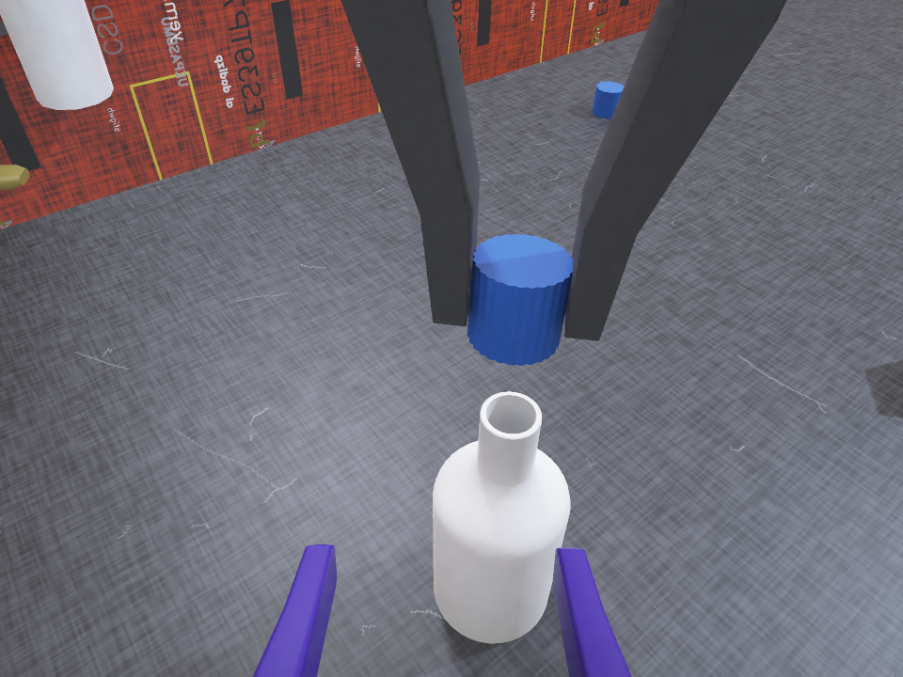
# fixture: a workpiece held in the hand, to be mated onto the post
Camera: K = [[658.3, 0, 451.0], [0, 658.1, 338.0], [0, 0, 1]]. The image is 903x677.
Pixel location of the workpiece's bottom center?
[513, 335]
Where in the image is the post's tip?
[511, 414]
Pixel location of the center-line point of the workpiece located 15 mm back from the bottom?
[521, 273]
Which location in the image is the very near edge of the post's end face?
[508, 438]
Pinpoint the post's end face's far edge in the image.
[513, 391]
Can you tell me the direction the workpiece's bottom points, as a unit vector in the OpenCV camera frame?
[-0.05, 0.78, 0.63]
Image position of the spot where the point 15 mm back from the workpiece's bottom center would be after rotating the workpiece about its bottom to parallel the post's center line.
[519, 276]
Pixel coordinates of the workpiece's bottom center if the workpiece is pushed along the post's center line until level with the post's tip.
[505, 411]
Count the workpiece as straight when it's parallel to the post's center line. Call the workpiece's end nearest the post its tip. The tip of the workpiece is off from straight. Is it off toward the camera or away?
toward
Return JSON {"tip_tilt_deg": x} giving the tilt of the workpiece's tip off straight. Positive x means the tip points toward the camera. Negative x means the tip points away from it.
{"tip_tilt_deg": 5}
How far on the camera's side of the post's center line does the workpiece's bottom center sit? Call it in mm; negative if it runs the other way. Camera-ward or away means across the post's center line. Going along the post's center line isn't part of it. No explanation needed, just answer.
-0.4
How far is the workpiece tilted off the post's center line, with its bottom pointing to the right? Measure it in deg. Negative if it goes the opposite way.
-1
